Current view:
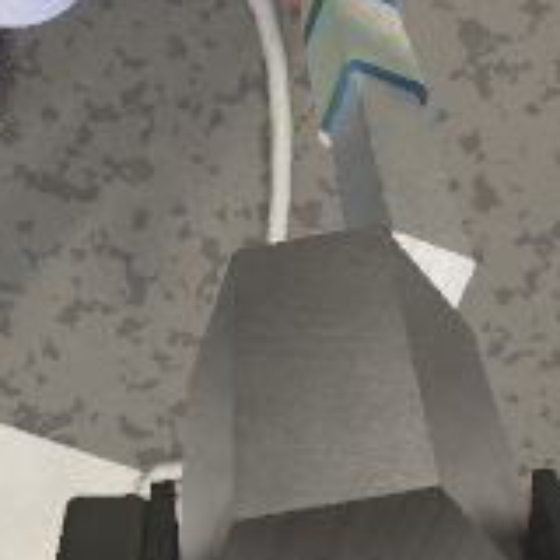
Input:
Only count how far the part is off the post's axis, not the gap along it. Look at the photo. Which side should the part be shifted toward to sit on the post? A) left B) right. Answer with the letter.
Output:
B
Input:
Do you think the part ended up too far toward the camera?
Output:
Yes
